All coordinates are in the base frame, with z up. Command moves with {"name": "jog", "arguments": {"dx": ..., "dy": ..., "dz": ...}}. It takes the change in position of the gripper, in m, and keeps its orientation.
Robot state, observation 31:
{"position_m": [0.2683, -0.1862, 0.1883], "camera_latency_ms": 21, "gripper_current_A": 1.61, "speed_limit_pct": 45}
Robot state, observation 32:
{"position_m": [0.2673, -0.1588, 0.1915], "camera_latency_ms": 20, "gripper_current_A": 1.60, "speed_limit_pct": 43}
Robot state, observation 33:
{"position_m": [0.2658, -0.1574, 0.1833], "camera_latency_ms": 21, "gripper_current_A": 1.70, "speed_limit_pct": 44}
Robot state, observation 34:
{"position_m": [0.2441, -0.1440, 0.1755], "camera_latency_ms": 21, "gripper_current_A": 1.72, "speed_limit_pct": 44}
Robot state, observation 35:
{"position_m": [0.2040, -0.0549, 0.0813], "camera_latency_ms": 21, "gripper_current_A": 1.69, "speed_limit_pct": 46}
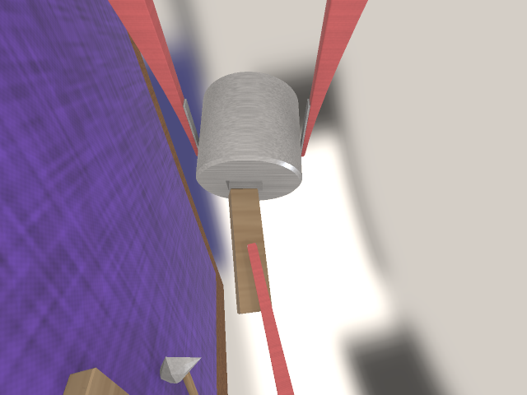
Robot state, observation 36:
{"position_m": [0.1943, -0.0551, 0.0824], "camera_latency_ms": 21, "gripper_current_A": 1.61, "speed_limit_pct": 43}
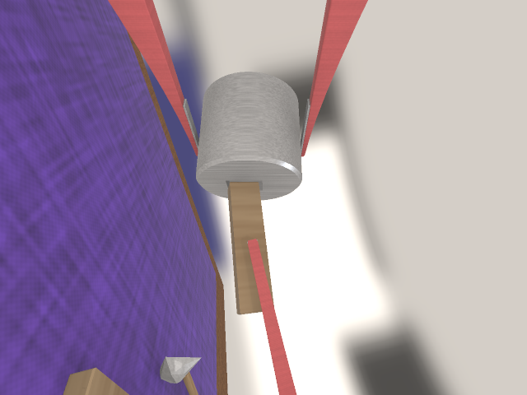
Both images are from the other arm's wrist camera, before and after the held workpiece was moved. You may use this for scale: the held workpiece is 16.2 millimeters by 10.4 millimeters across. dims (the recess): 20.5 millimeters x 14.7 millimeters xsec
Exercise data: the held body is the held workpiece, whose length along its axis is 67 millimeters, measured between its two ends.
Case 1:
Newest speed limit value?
43%
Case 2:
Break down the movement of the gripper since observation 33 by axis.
[-0.0715, 0.1023, -0.1009]
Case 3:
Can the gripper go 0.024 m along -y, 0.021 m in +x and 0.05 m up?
{"name": "jog", "arguments": {"dx": 0.0210, "dy": -0.0240, "dz": 0.0500}}
